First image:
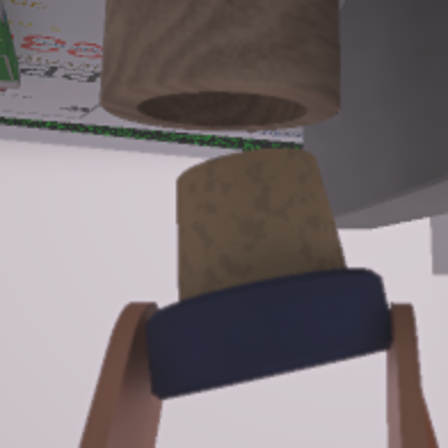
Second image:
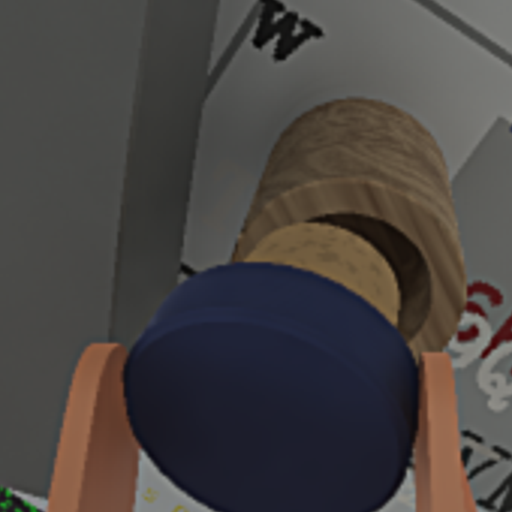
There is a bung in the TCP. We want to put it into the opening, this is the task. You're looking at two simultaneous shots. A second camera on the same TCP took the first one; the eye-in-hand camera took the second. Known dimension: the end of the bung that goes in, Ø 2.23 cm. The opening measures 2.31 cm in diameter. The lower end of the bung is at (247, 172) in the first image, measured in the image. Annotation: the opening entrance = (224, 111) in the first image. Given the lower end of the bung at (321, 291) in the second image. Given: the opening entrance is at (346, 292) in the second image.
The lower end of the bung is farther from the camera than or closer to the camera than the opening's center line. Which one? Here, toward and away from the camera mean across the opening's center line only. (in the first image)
Farther

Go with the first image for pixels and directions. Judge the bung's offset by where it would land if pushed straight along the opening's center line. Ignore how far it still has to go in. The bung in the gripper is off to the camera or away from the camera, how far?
Away from the camera, 3.6 mm.

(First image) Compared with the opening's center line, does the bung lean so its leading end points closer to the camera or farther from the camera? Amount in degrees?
Farther, 9°

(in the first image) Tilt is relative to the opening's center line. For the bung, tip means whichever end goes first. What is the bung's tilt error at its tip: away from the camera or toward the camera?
The tip is off by 9° away from the camera.

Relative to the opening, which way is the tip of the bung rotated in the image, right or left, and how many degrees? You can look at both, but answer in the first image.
Left, 9 degrees

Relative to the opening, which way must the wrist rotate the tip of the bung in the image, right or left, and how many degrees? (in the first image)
Right, 9 degrees
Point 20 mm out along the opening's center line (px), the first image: (220, 259)
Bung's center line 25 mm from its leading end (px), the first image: (275, 355)
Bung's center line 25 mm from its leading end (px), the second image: (264, 422)
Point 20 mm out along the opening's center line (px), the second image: (339, 368)
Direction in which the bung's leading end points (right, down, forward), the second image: [0.18, -0.37, 0.91]
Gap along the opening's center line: 8.0 mm
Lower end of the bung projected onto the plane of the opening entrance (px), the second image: (325, 264)
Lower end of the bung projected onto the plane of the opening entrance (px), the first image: (248, 116)

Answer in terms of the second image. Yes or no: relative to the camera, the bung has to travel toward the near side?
No

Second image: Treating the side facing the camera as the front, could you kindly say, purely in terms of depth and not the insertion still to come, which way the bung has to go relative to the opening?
Toward the back
